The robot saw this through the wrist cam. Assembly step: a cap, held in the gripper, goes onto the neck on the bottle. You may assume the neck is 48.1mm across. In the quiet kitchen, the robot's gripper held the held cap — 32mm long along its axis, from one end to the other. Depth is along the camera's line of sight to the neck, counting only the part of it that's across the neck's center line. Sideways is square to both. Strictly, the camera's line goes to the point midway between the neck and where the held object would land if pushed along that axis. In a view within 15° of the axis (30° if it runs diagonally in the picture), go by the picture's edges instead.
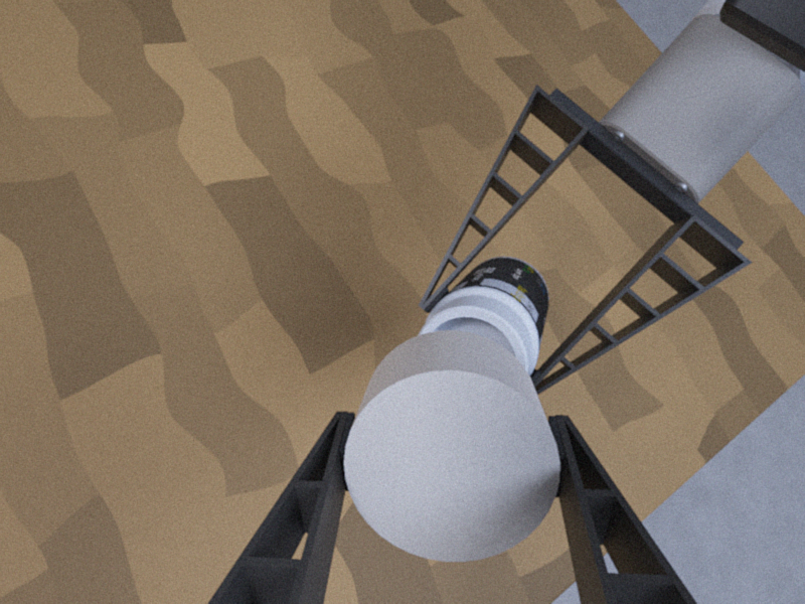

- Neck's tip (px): [468, 362]
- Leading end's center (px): [450, 412]
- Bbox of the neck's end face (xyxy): [415, 308, 525, 413]
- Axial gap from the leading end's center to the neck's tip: 58.0 mm
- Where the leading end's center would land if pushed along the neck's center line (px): [482, 350]
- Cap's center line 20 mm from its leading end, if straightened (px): [433, 444]
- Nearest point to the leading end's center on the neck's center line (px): [431, 427]
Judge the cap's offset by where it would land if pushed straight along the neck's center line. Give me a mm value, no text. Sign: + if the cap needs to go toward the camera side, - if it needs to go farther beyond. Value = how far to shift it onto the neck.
-7.8
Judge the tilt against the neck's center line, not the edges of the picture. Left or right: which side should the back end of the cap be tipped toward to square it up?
Left
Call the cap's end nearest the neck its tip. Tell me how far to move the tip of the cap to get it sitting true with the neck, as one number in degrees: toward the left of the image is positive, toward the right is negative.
-11.8°
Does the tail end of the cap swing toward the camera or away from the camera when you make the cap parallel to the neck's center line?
Away
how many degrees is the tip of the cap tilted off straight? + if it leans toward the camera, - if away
-5.9°
